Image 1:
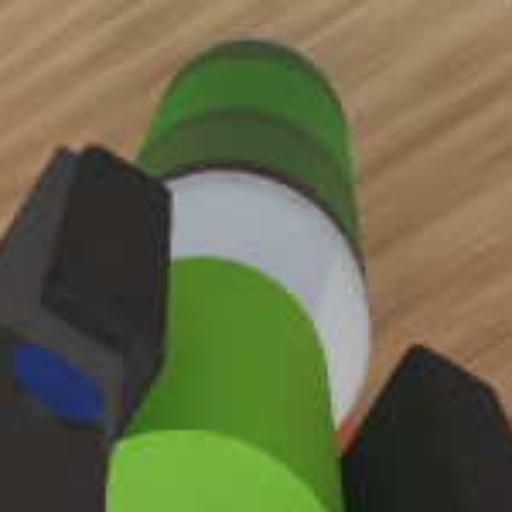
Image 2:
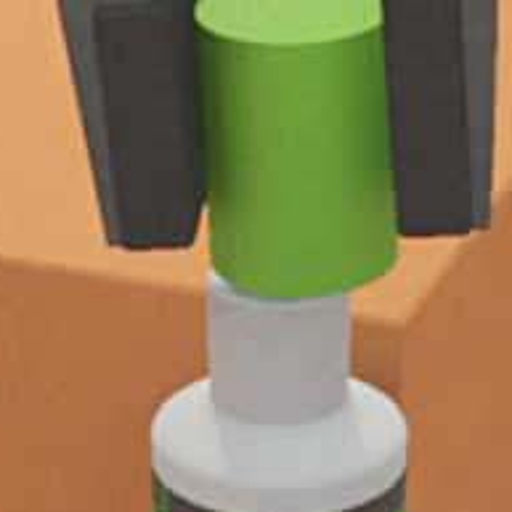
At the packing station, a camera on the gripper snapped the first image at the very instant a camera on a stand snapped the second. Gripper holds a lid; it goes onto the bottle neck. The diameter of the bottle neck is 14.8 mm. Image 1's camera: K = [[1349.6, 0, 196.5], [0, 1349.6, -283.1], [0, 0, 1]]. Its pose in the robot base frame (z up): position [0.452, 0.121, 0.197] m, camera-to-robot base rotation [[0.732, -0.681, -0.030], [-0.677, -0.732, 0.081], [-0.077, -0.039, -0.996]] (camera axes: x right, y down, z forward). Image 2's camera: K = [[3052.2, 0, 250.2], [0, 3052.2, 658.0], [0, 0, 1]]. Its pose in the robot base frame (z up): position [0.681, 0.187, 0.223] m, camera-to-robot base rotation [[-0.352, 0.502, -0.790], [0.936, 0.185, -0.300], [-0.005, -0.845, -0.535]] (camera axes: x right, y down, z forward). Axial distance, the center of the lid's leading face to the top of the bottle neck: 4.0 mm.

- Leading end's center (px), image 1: (202, 381)
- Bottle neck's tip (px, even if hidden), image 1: (210, 422)
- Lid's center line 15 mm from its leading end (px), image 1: (193, 488)
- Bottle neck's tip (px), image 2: (279, 276)
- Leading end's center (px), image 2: (304, 258)
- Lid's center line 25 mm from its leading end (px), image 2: (295, 22)
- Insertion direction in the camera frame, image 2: [0.01, 0.84, 0.54]
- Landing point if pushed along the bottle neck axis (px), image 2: (304, 294)
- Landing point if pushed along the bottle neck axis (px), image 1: (206, 358)

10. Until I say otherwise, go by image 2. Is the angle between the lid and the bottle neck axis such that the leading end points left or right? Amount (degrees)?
Right, 2°

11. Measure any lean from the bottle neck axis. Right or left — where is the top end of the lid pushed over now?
It is pushed over to the left.

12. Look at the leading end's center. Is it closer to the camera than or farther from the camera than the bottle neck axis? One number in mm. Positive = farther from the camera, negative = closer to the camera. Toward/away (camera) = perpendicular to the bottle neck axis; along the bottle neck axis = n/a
-4.3

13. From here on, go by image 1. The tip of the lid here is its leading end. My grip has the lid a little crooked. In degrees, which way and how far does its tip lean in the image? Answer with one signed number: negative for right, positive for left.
2°

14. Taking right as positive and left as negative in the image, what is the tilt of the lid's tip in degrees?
-2°
